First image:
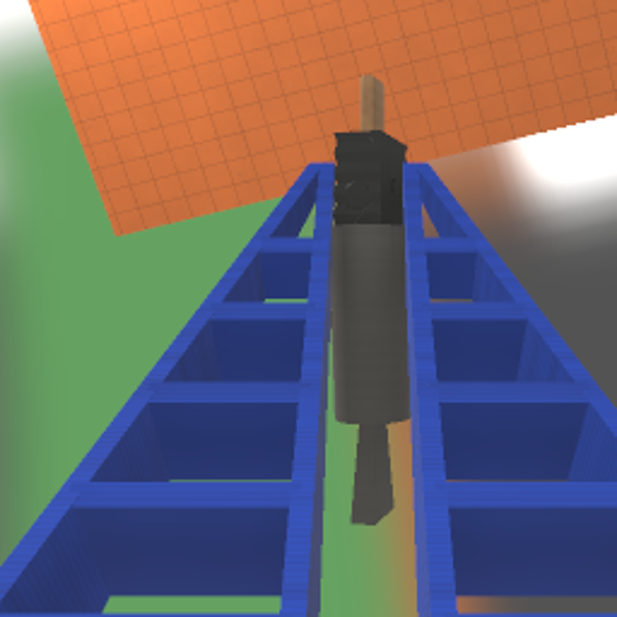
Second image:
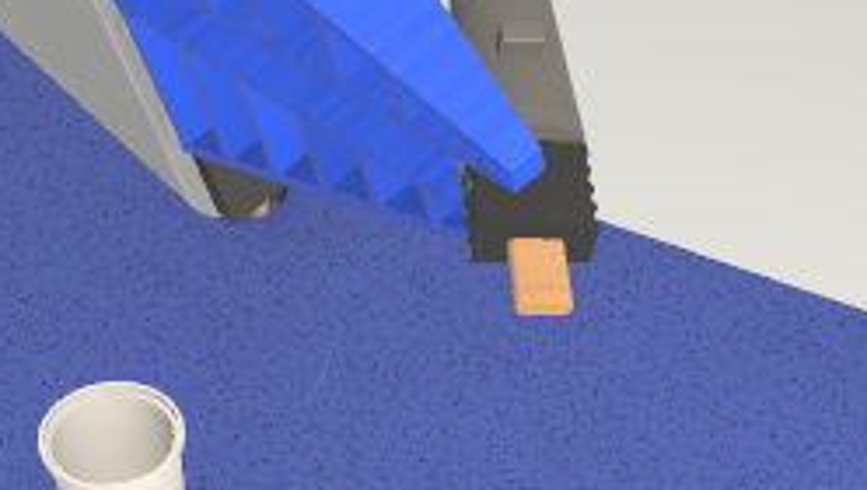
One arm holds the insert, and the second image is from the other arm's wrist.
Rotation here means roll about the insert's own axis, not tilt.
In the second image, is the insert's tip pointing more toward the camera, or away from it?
toward

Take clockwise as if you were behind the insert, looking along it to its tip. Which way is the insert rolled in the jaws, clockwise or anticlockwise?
anticlockwise
